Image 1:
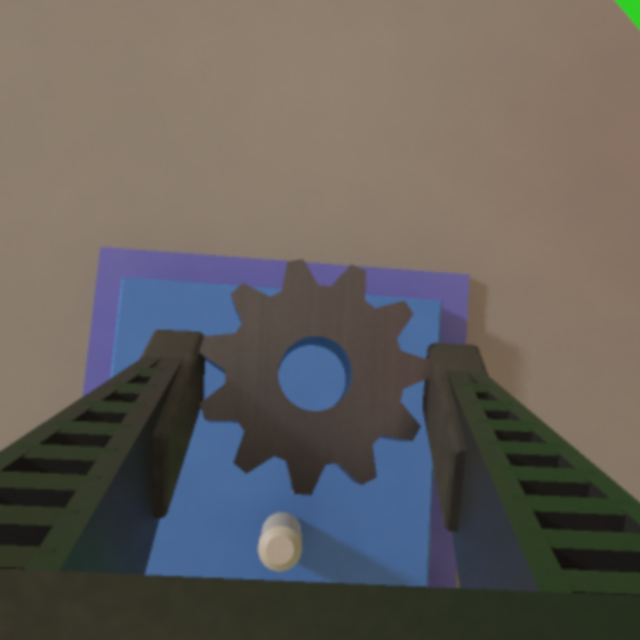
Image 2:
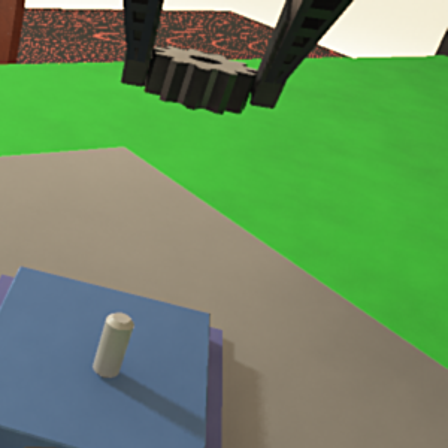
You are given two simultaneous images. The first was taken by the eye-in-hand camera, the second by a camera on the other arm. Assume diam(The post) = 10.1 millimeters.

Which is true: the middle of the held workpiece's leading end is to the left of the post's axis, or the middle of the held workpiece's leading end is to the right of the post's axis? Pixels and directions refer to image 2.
right
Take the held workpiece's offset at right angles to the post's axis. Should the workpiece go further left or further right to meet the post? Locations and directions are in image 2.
left
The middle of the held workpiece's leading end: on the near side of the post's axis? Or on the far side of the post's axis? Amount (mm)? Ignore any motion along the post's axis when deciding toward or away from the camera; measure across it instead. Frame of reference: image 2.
39 mm to the far side
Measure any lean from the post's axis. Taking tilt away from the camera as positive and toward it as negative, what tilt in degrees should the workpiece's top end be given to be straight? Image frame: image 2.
-4°
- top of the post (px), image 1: [279, 550]
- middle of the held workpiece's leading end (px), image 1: [311, 379]
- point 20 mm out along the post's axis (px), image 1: [278, 567]
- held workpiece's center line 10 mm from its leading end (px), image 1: [314, 374]
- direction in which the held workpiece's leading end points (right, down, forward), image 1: [-0.08, 0.25, 0.97]
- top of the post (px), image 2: [121, 317]
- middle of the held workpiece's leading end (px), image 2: [192, 98]
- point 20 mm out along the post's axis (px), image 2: [135, 270]
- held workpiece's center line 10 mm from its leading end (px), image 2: [202, 68]
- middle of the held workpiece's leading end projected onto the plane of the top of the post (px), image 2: [140, 268]
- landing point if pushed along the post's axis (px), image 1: [306, 379]
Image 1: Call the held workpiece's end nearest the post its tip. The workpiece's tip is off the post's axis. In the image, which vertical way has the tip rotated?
Down
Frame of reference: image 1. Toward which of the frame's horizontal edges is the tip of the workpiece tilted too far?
Toward the bottom edge
